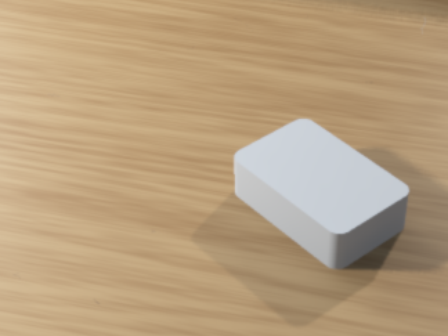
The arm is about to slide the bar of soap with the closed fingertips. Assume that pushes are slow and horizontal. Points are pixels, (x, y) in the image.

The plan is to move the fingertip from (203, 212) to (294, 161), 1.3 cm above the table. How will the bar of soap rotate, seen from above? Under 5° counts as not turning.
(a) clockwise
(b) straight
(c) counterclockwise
a

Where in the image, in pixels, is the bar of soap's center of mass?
(319, 190)

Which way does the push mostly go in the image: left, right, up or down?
right
